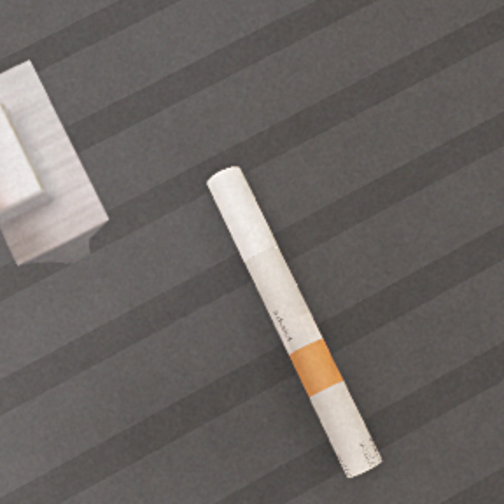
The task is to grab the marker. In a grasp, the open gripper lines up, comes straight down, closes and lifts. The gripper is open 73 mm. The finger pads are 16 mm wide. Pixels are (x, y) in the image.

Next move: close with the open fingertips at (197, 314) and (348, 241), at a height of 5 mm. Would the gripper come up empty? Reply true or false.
false
